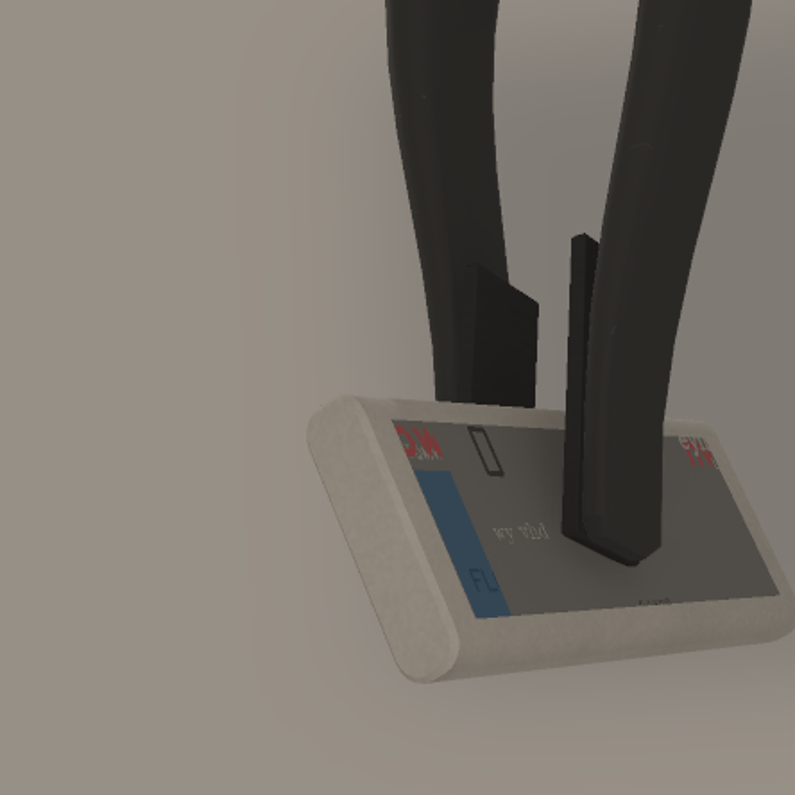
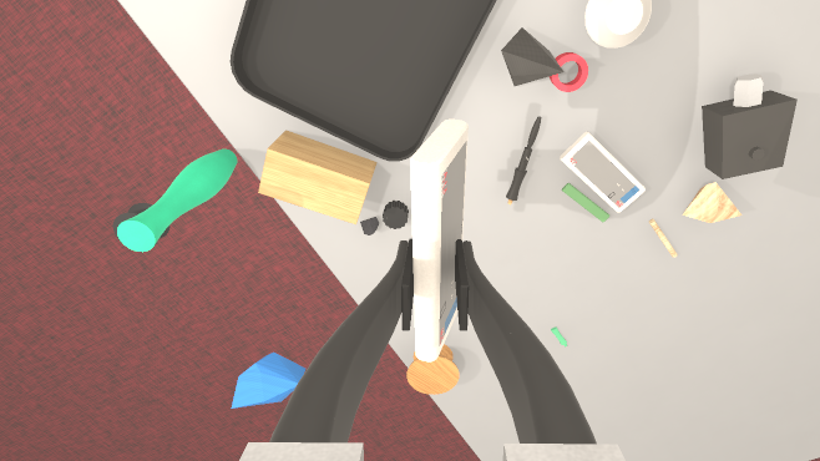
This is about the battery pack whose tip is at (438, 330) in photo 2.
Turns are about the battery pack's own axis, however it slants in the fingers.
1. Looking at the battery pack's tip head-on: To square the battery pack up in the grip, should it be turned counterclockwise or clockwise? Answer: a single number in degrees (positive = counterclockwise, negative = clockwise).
-19
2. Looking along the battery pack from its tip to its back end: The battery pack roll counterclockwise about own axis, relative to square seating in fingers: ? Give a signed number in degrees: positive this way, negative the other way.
19
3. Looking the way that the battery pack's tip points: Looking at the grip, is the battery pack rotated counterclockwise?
No
